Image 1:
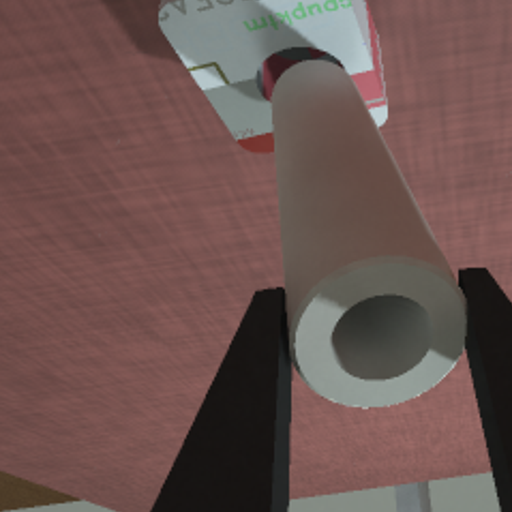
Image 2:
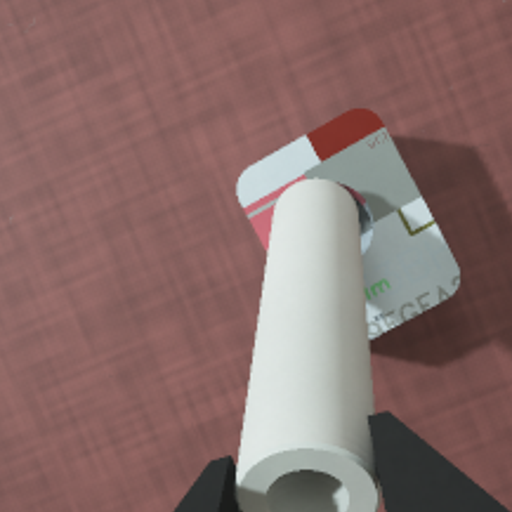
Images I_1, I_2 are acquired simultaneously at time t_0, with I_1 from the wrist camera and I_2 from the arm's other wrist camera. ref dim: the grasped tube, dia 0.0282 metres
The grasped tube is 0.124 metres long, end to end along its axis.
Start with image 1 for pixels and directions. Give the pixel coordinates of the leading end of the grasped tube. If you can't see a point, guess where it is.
(315, 103)

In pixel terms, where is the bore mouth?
(302, 81)

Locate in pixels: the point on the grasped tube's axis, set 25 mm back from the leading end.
(323, 128)

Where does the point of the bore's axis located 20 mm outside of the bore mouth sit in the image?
(303, 128)

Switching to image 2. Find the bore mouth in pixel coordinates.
(330, 226)

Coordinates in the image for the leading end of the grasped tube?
(315, 219)

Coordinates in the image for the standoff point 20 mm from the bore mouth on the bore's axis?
(327, 220)

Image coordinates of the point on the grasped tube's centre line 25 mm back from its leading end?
(314, 254)

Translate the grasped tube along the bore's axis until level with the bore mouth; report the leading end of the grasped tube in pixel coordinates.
(317, 221)

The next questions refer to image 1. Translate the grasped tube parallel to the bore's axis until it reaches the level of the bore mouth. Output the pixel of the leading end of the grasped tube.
(315, 86)

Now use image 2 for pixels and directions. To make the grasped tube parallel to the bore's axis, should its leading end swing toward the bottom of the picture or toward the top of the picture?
down

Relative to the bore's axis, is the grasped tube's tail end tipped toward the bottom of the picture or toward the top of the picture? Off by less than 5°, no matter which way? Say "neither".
down

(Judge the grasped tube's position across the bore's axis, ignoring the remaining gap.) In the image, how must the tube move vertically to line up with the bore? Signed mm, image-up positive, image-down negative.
-2 mm

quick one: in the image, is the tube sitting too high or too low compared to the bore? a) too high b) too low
a

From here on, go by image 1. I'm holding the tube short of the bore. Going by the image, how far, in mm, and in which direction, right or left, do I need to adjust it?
4 mm, left

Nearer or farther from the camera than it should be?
farther

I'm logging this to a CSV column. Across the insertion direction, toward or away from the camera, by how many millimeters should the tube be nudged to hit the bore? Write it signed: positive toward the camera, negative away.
3
